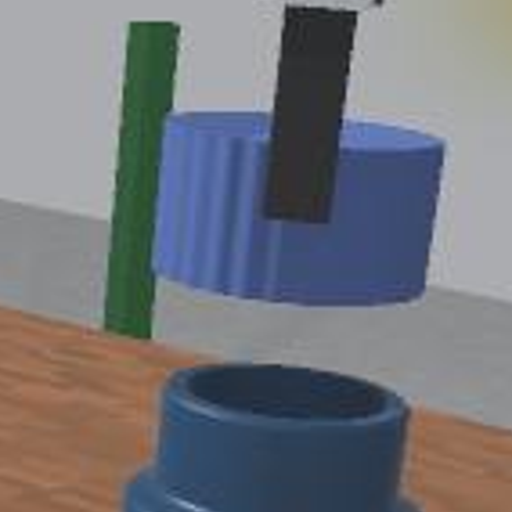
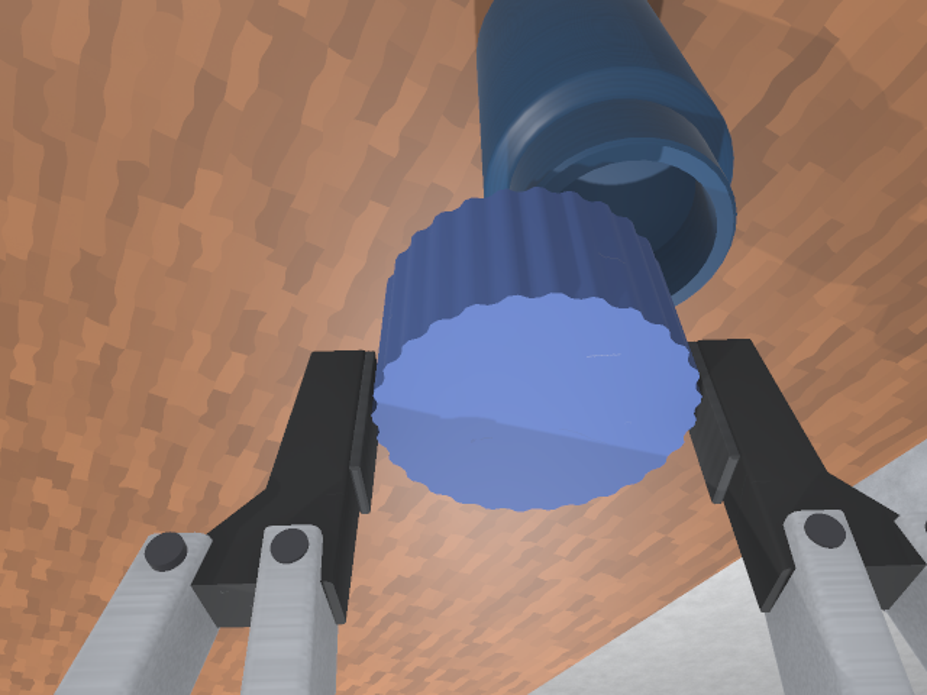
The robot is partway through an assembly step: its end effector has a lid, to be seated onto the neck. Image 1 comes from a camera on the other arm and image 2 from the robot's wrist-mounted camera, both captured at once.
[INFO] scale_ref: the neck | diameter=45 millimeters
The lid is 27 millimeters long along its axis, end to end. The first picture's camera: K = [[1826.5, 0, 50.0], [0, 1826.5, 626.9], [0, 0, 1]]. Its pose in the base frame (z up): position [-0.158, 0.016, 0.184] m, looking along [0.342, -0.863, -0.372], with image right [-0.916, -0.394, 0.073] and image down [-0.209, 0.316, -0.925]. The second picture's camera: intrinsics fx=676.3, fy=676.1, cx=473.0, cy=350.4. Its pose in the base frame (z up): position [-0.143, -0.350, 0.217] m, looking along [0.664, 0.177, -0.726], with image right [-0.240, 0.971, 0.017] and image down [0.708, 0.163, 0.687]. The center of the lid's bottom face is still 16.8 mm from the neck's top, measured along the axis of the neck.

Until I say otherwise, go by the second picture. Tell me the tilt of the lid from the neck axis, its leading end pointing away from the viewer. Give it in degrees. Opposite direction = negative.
0
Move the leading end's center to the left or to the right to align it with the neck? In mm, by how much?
Right, 21.4 mm
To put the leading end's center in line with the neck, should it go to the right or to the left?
Right
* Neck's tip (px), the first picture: [286, 392]
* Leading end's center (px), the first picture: [287, 277]
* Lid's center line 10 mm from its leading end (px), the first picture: [293, 223]
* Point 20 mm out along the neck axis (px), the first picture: [300, 282]
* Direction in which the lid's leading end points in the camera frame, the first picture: [-0.07, 0.93, 0.37]
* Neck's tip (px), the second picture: [623, 243]
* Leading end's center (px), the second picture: [523, 309]
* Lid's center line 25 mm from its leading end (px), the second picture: [534, 410]
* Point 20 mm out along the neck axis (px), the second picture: [643, 307]
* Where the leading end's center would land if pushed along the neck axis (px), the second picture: [517, 256]
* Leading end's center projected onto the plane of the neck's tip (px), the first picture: [276, 364]
